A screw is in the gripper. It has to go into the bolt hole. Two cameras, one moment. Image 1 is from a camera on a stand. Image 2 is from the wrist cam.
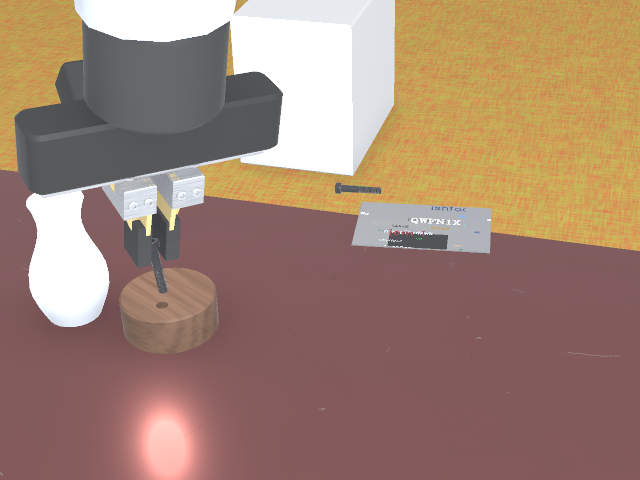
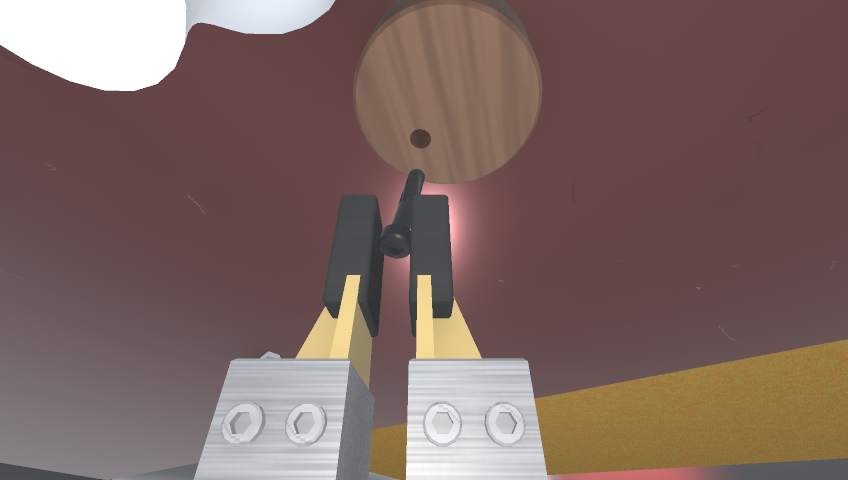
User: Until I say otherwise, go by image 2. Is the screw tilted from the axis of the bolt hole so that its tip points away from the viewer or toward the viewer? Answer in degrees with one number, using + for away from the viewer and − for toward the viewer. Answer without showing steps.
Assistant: 4.3

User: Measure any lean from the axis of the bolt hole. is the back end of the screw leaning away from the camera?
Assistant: no

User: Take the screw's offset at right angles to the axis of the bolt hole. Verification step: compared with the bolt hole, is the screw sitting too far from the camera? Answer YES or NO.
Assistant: YES
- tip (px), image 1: (163, 291)
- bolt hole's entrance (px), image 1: (162, 305)
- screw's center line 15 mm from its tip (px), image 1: (157, 267)
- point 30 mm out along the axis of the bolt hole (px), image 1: (156, 258)
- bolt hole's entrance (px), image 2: (420, 139)
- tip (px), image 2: (416, 175)
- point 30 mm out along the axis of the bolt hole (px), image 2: (410, 203)
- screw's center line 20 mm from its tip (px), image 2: (403, 217)
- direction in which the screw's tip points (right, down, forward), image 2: [0.15, -0.66, 0.74]
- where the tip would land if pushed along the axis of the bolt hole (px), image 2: (420, 153)
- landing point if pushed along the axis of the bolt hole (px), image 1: (165, 309)
